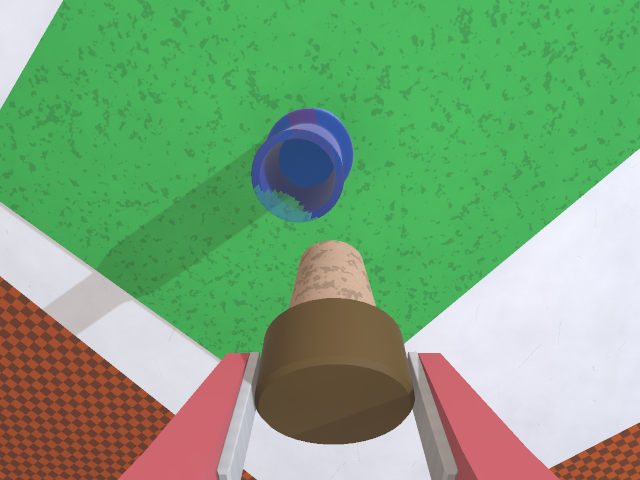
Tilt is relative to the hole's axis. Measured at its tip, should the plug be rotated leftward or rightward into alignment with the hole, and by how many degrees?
Rightward, 4°
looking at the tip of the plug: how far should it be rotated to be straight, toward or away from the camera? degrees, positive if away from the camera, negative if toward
+16°
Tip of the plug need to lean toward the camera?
No
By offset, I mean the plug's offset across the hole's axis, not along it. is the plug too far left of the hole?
no
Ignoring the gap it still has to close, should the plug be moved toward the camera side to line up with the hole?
Yes
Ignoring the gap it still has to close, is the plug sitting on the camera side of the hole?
No
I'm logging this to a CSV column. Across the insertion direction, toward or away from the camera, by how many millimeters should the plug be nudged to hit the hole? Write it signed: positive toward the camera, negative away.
22
